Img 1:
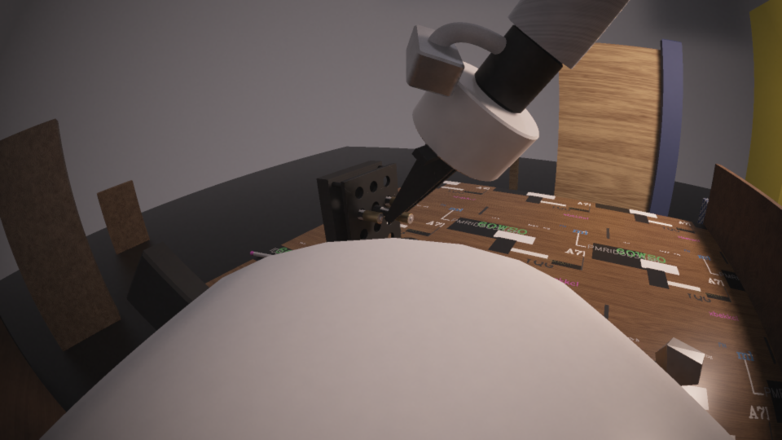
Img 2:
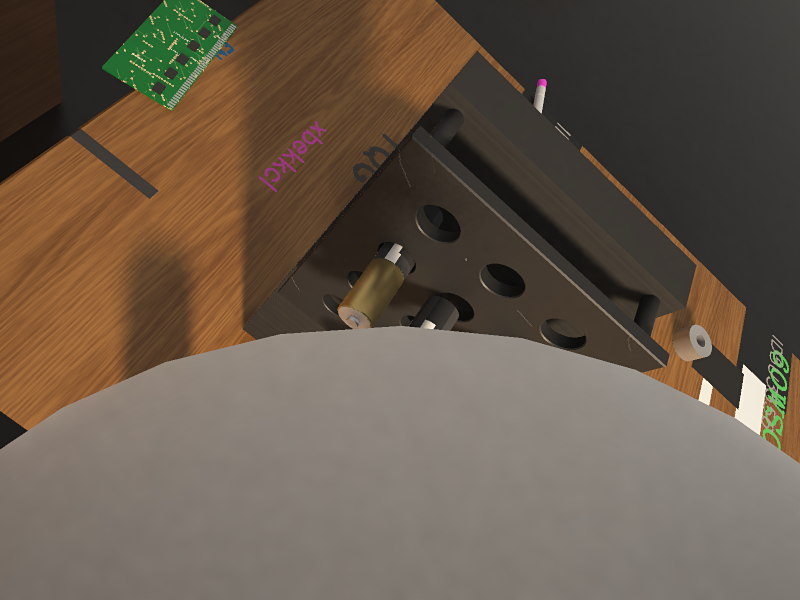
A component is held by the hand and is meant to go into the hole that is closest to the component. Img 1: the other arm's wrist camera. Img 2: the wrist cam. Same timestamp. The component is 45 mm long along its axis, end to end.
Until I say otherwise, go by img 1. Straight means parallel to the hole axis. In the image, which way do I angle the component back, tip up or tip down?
Tip down

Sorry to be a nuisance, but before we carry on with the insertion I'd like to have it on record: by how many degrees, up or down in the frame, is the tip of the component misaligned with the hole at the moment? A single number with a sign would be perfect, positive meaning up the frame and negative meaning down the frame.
+3°

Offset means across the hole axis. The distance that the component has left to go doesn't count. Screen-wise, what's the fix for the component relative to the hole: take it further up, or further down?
Take it further up on the screen.

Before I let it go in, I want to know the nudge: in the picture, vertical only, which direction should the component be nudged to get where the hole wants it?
Up

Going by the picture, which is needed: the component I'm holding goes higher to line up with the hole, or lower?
higher

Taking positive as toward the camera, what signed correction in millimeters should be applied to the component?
-1.4 mm

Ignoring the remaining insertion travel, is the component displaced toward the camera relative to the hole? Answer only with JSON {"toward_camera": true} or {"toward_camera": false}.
{"toward_camera": true}
